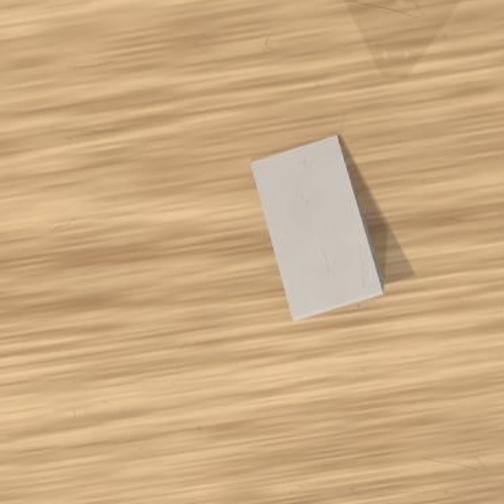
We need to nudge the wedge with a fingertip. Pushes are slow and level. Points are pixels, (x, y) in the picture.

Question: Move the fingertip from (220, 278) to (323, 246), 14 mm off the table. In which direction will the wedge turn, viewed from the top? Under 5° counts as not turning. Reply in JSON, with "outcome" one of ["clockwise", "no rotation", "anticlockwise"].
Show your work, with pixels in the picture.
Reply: In the picture, it goes mostly right.
The center of mass is at (323, 245).
The push's line passes through the center of mass.
Pushing right, through the center of mass, slides it with almost no turn.
Answer: {"outcome": "no rotation"}
